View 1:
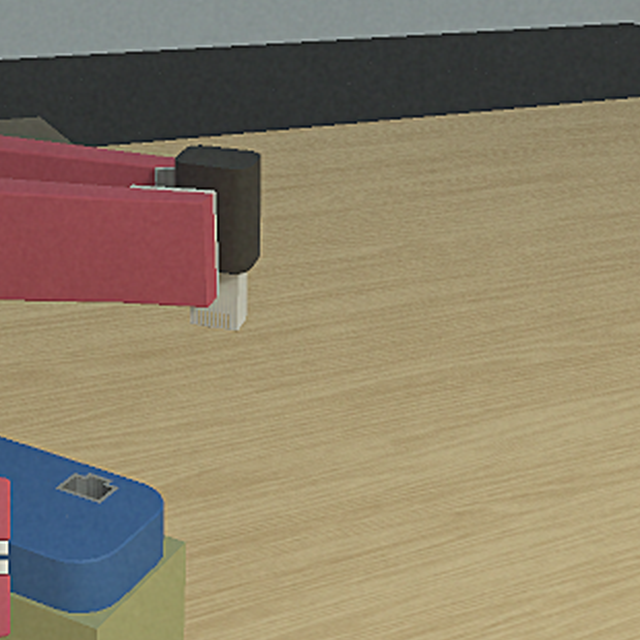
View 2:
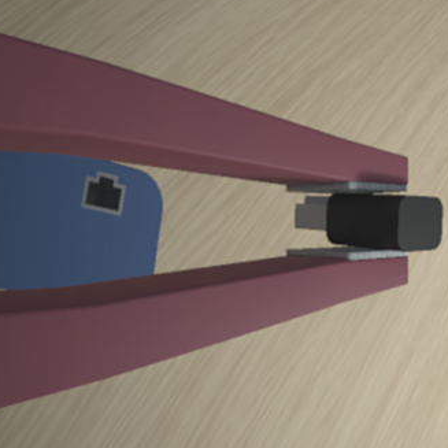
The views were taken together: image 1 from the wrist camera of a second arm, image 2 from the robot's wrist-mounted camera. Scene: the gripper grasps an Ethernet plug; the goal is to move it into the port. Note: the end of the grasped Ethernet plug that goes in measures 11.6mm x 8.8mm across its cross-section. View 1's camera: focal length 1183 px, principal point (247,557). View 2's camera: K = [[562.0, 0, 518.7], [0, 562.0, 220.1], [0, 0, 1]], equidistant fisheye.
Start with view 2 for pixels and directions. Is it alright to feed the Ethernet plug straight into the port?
No. Tilt the Ethernet plug's rear end 2° up in the image, pivoting on its tip. Turn it 10° clockwise, as seen from its rear end. Move the Ethernet plug 0.62 cm up in the image and 3.69 cm toward the camera. Then guide it straight in.
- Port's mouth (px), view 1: (87,488)
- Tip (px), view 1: (218,322)
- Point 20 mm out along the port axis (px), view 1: (85,423)
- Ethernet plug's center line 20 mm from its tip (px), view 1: (218,239)
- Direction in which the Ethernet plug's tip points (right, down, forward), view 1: [-0.02, 0.80, 0.60]
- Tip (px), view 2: (309,215)
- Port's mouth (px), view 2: (103,196)
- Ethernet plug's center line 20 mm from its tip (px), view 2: (363,219)
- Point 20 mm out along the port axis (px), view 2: (129,194)
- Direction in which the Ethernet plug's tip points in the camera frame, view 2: [-0.89, -0.05, 0.45]
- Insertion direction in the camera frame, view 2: [-0.90, -0.01, 0.43]
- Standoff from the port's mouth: 5.72 cm
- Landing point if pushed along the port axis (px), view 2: (199,214)
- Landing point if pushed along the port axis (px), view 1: (210,526)
